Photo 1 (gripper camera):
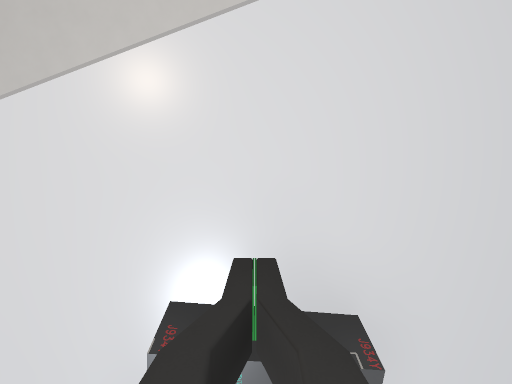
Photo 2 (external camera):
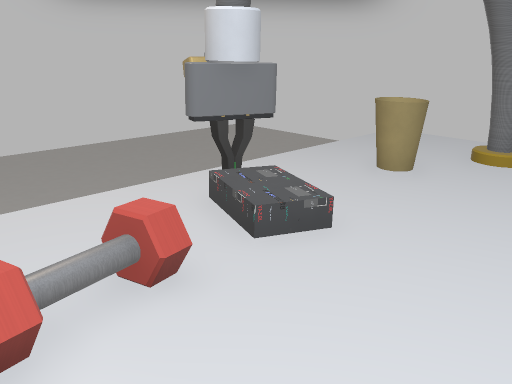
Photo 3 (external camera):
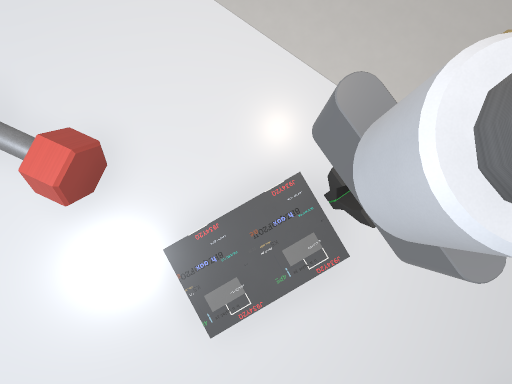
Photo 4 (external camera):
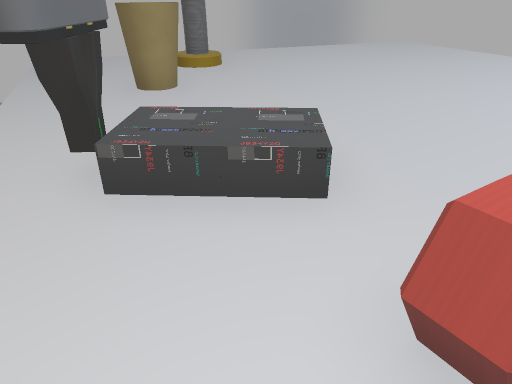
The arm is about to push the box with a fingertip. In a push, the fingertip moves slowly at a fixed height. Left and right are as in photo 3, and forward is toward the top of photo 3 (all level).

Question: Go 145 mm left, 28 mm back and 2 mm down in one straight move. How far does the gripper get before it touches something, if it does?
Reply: About 13 mm
